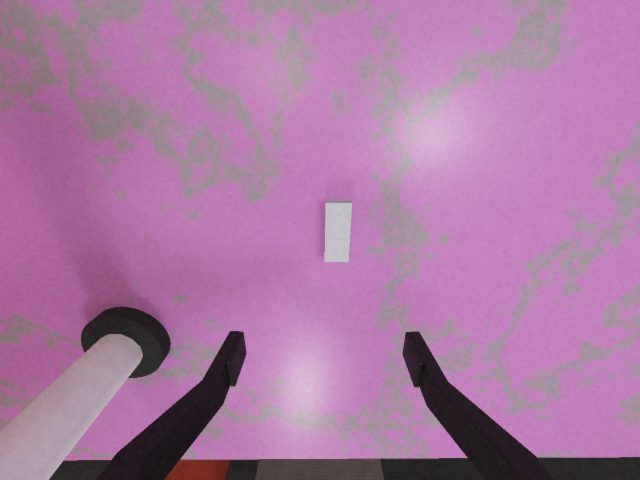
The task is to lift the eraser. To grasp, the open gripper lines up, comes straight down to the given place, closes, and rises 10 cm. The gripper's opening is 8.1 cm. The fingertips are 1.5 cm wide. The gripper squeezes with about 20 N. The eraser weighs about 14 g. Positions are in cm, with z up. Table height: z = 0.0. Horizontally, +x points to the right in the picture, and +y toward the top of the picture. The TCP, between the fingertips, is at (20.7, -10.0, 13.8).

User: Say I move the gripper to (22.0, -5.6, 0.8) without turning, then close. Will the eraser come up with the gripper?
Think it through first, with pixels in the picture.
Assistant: Open fingertips: (294, 200) and (384, 199)
Their height above the table: 0.8 cm
Way in: clear.
The fingers overlap it by 0.5 cm from their tips.
Width at the pads: 2.3 cm
Once gripped, the pads press on it head-on.
Weight: about 14 g
Center of mass: (337, 231), 2.8 cm horizontally from the middle of where it's gripped
The pads can hold that.
Answer: Yes

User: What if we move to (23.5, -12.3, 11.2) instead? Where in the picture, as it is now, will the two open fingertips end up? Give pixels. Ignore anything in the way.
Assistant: (303, 341) and (431, 341)

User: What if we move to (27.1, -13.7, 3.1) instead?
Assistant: (348, 290) and (435, 290)
